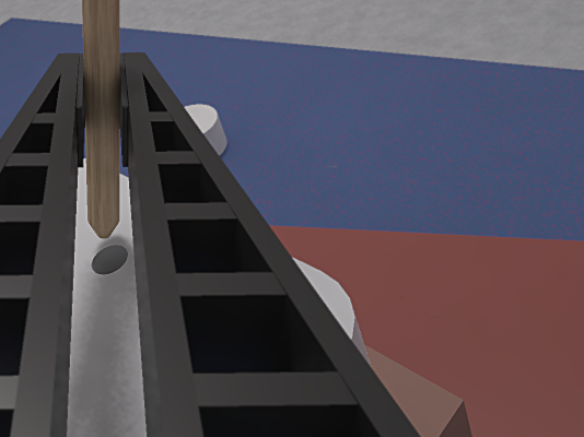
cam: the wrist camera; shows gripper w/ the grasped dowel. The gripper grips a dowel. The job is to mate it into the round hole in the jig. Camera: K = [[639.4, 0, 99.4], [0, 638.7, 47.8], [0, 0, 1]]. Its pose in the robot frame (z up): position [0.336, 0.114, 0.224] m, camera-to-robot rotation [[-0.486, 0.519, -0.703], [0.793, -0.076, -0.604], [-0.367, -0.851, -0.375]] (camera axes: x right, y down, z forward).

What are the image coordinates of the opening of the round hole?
(109, 259)
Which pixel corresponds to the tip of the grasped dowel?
(103, 234)
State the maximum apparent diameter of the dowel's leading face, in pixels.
13
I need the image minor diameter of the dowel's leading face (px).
9
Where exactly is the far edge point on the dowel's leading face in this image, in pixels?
(102, 230)
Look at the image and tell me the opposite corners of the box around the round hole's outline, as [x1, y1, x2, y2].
[91, 245, 127, 274]
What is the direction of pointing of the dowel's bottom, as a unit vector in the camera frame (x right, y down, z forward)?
[0.01, 0.92, 0.40]
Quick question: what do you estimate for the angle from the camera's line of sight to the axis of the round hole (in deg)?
51.1
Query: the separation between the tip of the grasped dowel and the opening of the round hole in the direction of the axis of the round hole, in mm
2
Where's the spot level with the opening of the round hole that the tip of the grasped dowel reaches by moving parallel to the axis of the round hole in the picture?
(107, 241)
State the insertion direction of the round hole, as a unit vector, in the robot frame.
[0.00, 0.00, -1.00]
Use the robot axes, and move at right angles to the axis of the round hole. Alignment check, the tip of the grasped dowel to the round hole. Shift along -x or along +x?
+x
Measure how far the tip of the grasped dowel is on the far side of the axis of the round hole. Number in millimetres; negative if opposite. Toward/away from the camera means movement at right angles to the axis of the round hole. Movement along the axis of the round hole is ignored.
5
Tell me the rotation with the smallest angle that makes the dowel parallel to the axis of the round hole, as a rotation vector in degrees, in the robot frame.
[18, 11, 0]
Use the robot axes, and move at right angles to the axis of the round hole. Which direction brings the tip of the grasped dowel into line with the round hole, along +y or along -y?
+y
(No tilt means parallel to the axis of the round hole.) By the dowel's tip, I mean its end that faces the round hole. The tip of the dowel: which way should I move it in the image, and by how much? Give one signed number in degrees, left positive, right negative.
-19.9°
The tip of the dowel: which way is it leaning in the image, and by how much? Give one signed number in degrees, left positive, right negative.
19.9°
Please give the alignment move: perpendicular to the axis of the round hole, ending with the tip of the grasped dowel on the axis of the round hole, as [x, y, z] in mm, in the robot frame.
[4.3, 3.0, 0.0]
